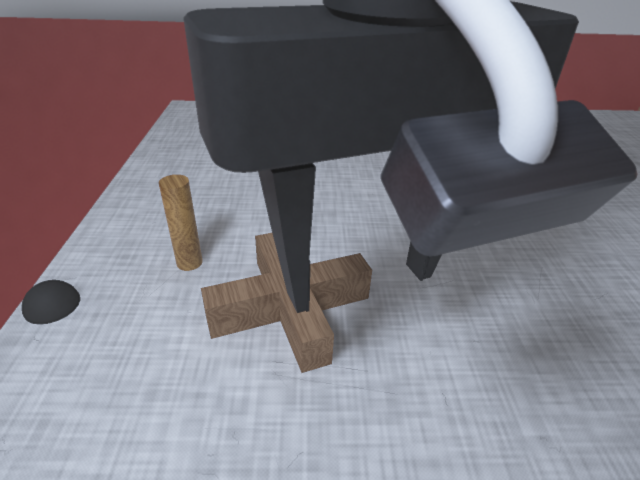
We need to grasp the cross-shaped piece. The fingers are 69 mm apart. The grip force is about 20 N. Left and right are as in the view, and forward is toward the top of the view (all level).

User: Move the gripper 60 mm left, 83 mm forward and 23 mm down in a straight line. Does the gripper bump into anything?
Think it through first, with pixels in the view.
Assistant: Path of the gripper's tip: (360, 286) to (271, 232)
Height above the table: 88 mm to 65 mm
Nothing is in the way.
Answer: No.
